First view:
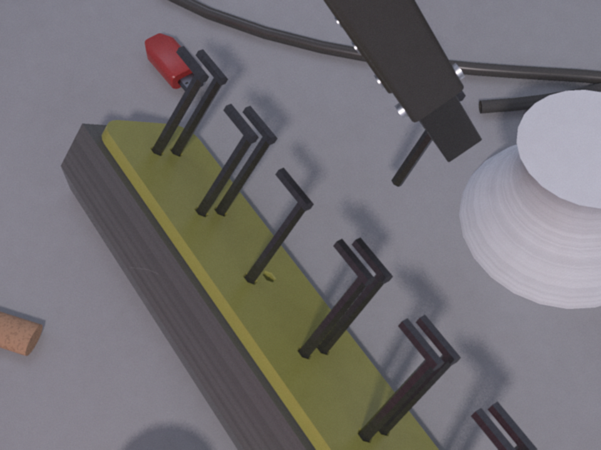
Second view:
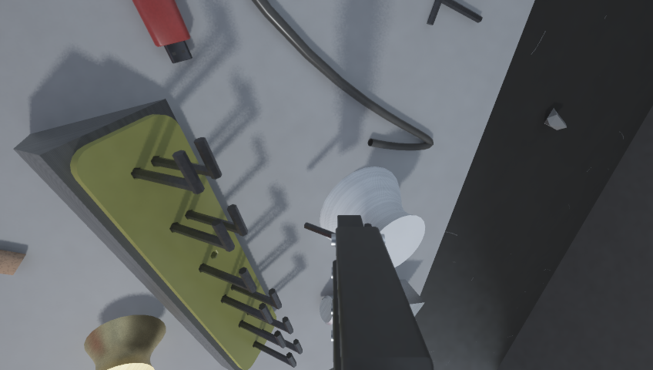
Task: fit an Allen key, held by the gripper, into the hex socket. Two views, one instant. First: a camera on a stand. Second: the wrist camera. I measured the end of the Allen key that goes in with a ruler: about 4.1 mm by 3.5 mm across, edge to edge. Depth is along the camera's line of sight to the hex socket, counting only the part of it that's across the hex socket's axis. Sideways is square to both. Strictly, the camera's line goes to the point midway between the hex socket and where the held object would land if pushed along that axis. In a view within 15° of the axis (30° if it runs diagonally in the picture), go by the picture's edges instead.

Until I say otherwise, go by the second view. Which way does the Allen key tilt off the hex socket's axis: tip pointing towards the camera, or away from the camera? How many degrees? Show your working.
If it were straight, the Allen key would be seen about 63° from end-on
It's seen about 59° from end-on
Its rear end leans 63 - 59 = 4° towards the camera, so its tip points away from the camera
=> 4° away
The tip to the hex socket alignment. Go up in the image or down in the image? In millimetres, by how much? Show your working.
Tip at [305, 225], hex socket at [214, 254]
Gap along the axis ≈ 40.6 mm
Pushed straight in, it lands at [251, 211]
Its miss has a component of 51.9 px up in the image
Scale that way ≈ 1.72 px/mm
Offset = 51.9 / 1.72 = 30.2 mm
=> 30.2 mm down
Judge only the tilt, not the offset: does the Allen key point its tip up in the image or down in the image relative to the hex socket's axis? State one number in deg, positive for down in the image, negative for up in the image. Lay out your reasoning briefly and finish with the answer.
Tip at [305, 225]
10 mm back along its center line: [319, 230]
If it were straight, that would be at [320, 228]
The difference has a component of 1.9 px down in the image
At about 1.77 px/mm, that's 1.9 / 1.77 = 1.1 mm
Its rear end leans asin(1.1 / 10) = 6° that way, so its tip points up in the image
=> -6
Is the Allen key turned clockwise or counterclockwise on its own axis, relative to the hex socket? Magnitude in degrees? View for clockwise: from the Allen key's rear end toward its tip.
Hard to tell from this view: somewhere between 46° clockwise and 15° clockwise. I'd look again from closer, or from another side.
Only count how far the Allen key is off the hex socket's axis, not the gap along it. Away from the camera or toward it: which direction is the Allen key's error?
Away from the camera.
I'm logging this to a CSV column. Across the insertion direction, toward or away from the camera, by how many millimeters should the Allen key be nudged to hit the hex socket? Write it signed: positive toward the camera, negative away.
17.4
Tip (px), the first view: [395, 183]
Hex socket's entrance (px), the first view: [269, 276]
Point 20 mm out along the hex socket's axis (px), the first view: [300, 233]
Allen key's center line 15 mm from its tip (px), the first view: [418, 150]
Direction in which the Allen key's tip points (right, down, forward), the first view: [-0.43, 0.70, 0.57]
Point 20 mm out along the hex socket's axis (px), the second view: [241, 264]
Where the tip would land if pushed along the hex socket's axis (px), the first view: [332, 266]
